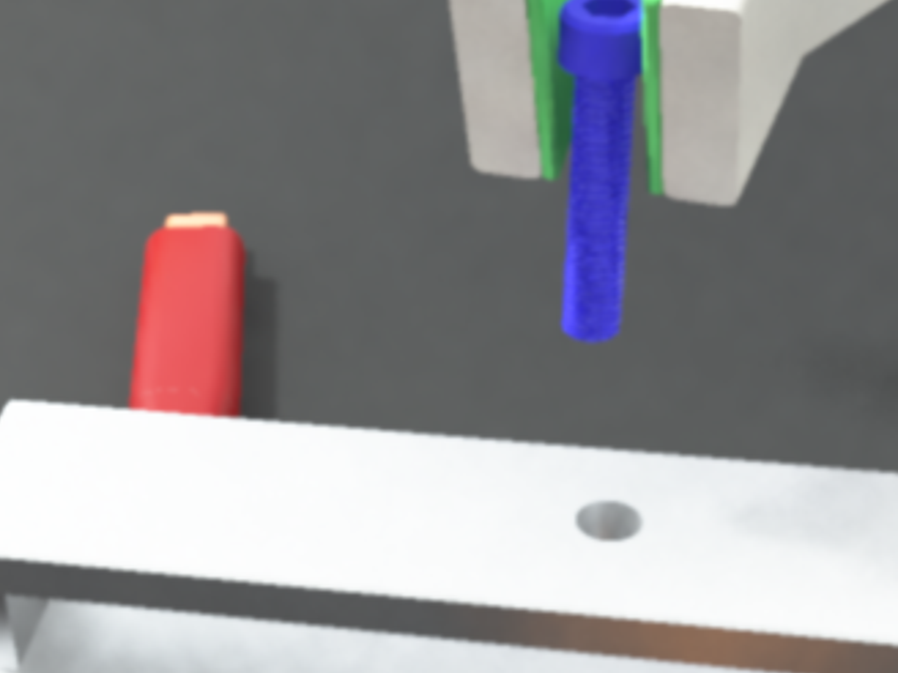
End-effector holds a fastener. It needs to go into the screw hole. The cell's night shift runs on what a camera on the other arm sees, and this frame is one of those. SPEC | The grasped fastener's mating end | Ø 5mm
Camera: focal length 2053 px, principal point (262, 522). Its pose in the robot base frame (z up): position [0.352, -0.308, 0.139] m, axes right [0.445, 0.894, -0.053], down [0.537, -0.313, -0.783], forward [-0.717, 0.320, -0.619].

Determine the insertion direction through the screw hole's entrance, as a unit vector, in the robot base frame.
[0.00, 0.00, -1.00]

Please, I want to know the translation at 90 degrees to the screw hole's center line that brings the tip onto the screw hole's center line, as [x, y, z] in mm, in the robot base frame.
[6.1, -1.3, 0.0]

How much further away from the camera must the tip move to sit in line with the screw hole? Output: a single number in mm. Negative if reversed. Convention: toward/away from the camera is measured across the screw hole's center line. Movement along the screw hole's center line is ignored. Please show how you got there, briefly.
Tip at (591, 327), screw hole at (608, 520)
Gap along the axis ≈ 16.9 mm
Pushed straight in, it lands at (582, 480)
Its miss has a component of 38.4 px away from the camera
Scale that way ≈ 6.69 px/mm
Offset = 38.4 / 6.69 = 5.7 mm
=> -5.7

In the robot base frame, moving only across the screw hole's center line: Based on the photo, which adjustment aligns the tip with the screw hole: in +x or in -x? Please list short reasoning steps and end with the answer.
Move right ≈ 2.6 mm, along [0.58, 0.81, 0.00]
Move away from the camera ≈ -5.7 mm, along [-0.81, 0.58, 0.00]
x: 2.6 × 0.58 + -5.7 × -0.81 = 6.1 mm
=> +x

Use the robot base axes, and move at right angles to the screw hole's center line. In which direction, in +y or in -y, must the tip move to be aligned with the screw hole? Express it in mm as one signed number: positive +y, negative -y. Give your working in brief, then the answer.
Move right ≈ 2.6 mm, along [0.58, 0.81, 0.00]
Move away from the camera ≈ -5.7 mm, along [-0.81, 0.58, 0.00]
y: 2.6 × 0.81 + -5.7 × 0.58 = -1.2 mm
=> -1.2

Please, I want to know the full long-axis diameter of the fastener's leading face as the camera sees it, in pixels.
55 px

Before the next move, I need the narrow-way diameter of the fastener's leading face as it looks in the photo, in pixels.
30 px

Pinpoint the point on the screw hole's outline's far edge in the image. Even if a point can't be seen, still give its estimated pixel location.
(609, 500)

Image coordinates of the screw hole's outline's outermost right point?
(643, 522)

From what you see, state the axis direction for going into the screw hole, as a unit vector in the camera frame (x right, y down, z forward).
[0.05, 0.78, 0.62]

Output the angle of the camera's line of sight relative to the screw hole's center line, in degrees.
52°

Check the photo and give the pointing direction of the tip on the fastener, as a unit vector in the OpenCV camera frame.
[0.05, 0.78, 0.62]

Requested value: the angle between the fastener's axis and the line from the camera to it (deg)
57°

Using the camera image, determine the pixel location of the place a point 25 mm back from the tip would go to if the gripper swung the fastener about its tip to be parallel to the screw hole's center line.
(606, 63)
